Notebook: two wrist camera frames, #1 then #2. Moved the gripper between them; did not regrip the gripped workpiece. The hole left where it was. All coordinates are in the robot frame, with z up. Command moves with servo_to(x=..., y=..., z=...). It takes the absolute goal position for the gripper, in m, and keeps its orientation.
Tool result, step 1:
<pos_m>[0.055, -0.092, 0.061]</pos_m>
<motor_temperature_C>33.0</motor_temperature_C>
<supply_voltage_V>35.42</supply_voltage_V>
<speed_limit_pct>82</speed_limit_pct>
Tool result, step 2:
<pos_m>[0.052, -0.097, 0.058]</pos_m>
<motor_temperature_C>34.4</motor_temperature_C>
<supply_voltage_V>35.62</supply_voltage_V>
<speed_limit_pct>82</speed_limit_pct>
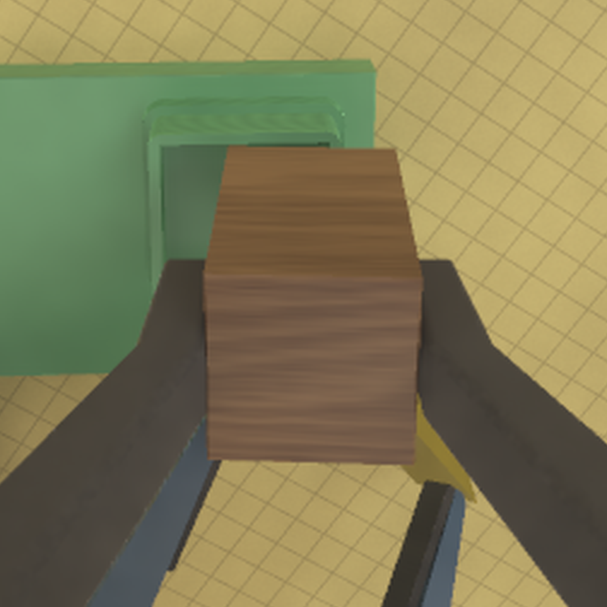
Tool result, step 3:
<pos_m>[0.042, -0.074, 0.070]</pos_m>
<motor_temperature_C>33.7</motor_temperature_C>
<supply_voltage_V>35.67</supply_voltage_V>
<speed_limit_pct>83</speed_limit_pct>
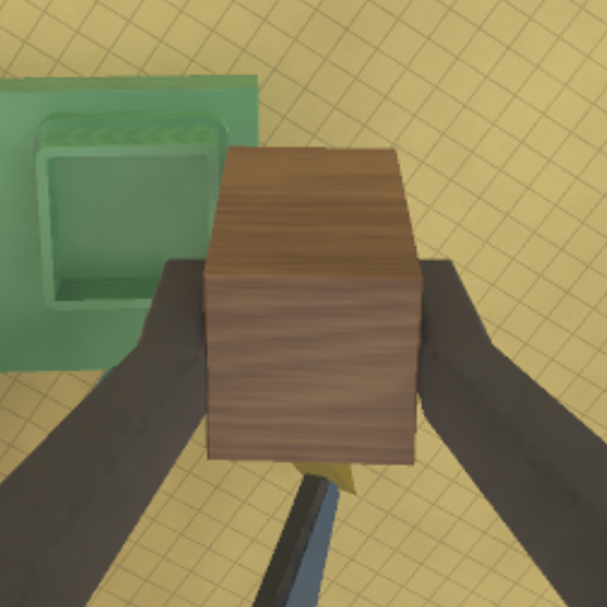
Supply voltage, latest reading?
35.67 V

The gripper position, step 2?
[0.052, -0.097, 0.058]
